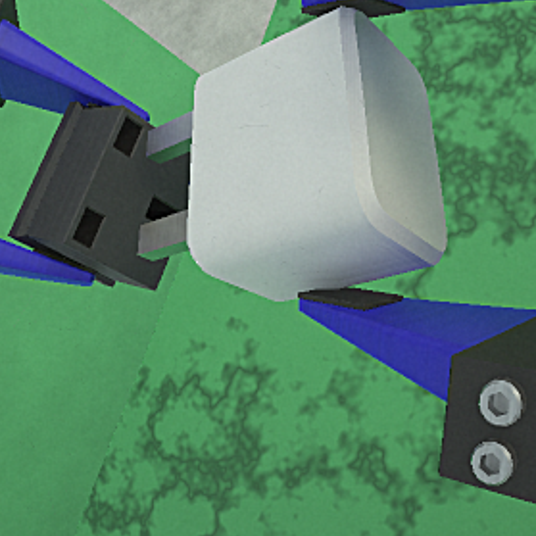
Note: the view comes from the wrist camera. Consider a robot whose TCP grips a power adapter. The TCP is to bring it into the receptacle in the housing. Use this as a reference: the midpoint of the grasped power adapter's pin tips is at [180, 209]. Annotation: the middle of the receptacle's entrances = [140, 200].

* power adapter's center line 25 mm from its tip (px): [273, 177]
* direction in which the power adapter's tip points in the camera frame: [-0.71, 0.30, 0.63]
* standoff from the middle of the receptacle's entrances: 9 mm
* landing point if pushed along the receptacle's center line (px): [153, 207]

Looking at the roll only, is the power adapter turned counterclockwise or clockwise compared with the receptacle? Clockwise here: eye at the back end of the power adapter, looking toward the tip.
counterclockwise

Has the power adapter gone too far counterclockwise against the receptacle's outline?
Yes

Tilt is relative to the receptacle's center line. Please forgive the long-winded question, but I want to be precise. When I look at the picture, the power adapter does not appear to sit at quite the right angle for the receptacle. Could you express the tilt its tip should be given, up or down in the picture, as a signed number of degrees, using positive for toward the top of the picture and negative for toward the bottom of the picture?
+18°

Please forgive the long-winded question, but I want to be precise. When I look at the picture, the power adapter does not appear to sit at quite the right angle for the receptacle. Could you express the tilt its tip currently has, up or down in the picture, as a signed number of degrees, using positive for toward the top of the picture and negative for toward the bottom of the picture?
-18°

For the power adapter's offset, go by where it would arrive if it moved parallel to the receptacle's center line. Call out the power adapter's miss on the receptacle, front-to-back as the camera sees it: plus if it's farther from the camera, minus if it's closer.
+4 mm

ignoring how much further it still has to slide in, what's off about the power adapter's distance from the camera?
it's too far

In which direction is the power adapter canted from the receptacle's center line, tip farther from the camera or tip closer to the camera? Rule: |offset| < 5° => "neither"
closer
